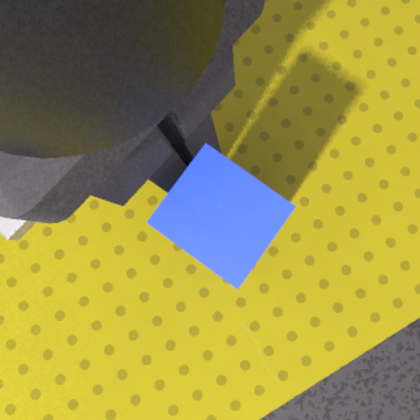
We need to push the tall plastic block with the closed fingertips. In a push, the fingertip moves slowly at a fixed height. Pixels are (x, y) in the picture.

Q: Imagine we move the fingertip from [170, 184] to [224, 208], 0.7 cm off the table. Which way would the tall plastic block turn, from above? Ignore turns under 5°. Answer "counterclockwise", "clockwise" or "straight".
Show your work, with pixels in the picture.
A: In the picture, it goes mostly right.
The center of mass is at [227, 221]. Projected to the push's height, it's at [230, 225].
The push's line passes above the center of mass.
Pushing right, above the center of mass, turns it clockwise.
Answer: clockwise
